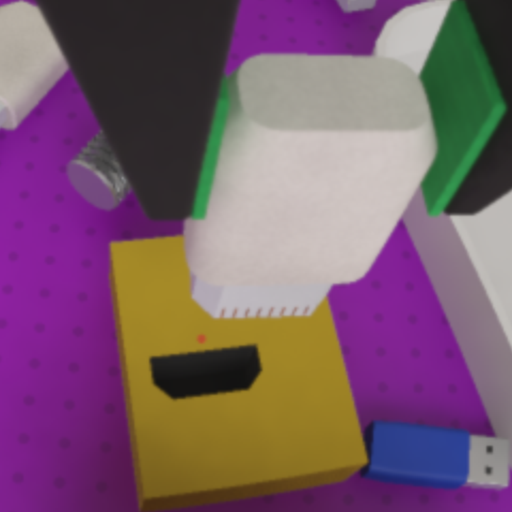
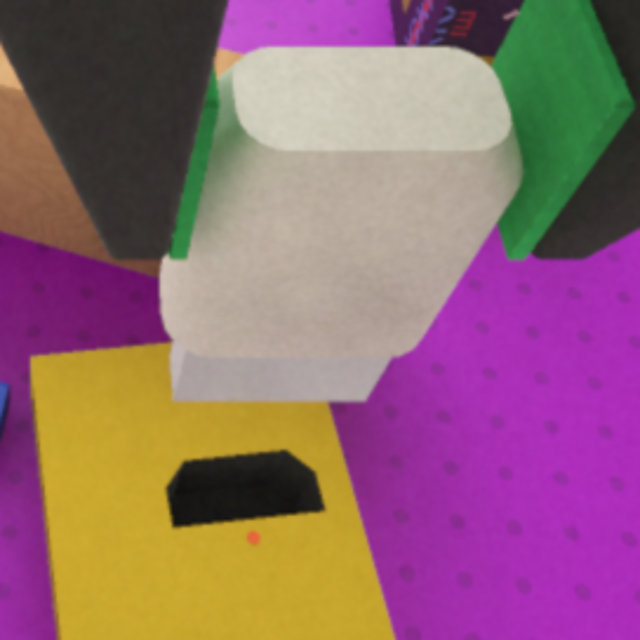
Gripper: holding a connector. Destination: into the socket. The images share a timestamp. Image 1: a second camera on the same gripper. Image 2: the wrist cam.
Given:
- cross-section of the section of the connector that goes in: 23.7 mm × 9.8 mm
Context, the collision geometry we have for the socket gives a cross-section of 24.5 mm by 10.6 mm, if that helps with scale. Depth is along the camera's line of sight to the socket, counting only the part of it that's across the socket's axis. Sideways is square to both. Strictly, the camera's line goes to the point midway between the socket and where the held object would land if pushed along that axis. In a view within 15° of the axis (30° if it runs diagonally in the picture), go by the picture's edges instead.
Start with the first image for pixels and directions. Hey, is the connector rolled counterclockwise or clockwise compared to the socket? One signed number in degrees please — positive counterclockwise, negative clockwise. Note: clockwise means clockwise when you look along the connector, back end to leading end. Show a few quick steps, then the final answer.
Across its leading end, its midline runs from [191, 292] to [325, 289]
Matched to the socket, that would run from [192, 299] to [324, 283]
So it's rolled about 6° clockwise
Final answer: -6
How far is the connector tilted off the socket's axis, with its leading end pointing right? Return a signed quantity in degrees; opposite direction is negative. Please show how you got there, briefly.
Leading end at [259, 291]
50 mm back along its center line: [329, 107]
If it were straight, that would be at [329, 107]
The difference has a component of 0.0 px left
At about 8.26 px/mm, that's 0.0 / 8.26 = 0.0 mm
Its back end leans asin(0.0 / 50) = 0° that way
Final answer: 0
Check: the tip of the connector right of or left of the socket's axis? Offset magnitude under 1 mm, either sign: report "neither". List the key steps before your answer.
Leading end at [259, 291], socket at [207, 372]
Gap along the axis ≈ 42.8 mm
Pushed straight in, it lands at [224, 375]
Its miss has a component of 17.1 px right
Scale that way ≈ 4.53 px/mm
Offset = 17.1 / 4.53 = 3.8 mm
Final answer: Right
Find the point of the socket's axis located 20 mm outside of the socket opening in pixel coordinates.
[219, 338]
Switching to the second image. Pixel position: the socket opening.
[242, 486]
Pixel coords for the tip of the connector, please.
[264, 365]
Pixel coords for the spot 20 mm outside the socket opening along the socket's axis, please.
[263, 439]
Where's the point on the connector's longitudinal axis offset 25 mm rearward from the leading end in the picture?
[303, 263]
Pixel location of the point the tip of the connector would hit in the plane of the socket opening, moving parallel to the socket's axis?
[218, 481]
